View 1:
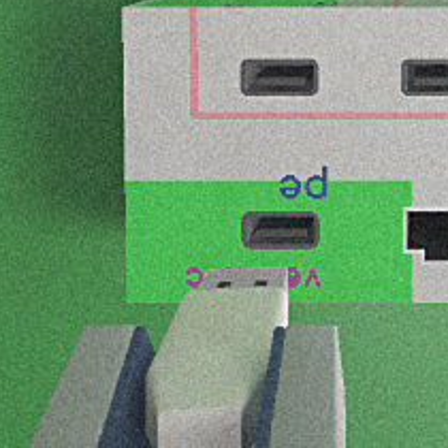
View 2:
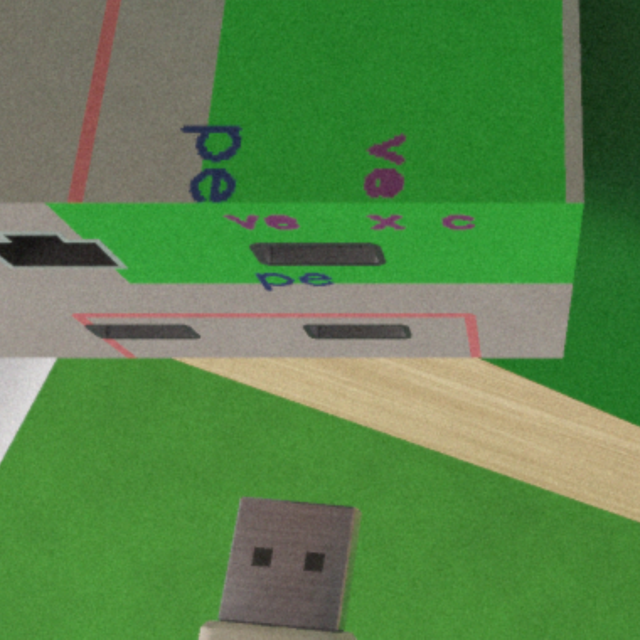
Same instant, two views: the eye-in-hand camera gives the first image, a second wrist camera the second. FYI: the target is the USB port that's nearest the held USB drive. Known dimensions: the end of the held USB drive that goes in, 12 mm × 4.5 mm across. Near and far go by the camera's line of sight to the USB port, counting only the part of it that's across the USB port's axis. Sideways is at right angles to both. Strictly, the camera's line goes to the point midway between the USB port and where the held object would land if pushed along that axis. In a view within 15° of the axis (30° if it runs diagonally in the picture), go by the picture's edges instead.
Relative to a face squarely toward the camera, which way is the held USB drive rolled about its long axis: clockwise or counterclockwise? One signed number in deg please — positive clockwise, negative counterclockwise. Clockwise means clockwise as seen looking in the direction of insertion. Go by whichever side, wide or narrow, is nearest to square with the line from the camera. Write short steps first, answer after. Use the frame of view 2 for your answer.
Across its tip, its midline runs from (245,498) to (359,508)
Square to the camera, that would run from (243,496) to (360,509)
So it's rolled about 13° counterclockwise
Final answer: -13

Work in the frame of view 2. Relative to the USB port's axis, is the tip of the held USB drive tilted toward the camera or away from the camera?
Toward

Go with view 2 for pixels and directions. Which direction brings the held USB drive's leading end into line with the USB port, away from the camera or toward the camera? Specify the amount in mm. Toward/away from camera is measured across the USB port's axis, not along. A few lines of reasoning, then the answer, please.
View 2: tip at (302,503), USB port at (318,254)
View 1: tip at (248,282), USB port at (280,230)
Let g be the gap along the axis, d the offset away from view 2's camera, and s the offset to the right in view 2
s ≈ 0.5 mm
In view 2 it looks 26.0 mm out along the axis: 0.93 g + 0.36 d = 26.0
In view 1 it looks 8.6 mm out along the axis: 0.41 g - 0.89 d + 0.2 s = 8.6
Solving: g = 26.9 mm, d = 2.8 mm
Final answer: 2.8 mm toward

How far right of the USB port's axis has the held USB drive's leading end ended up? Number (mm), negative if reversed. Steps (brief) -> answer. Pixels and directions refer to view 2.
Tip at (302,503), USB port at (318,254)
Gap along the axis ≈ 26.8 mm
Pushed straight in, it lands at (322,264)
Its miss has a component of 4.6 px right
Scale that way ≈ 8.99 px/mm
Offset = 4.6 / 8.99 = 0.5 mm
Final answer: 0.5

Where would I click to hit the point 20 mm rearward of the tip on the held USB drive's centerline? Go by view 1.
(226,351)

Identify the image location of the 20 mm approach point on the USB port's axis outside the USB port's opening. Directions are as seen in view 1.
(257,280)

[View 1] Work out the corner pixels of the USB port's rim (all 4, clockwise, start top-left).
(246,216), (314,216), (314,244), (246,244)

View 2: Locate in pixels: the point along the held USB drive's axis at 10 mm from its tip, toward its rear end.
(285,605)

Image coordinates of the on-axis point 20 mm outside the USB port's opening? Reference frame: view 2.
(303,432)

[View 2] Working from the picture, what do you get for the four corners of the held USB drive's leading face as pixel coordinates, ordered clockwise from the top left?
(240,495), (356,506), (362,510), (251,500)

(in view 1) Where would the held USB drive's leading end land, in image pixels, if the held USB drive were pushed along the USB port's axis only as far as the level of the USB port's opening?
(281,214)

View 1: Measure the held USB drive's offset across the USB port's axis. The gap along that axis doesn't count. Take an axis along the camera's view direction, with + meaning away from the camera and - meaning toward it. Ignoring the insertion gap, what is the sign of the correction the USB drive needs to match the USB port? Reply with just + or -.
+

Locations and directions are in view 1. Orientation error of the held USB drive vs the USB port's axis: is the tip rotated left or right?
Left
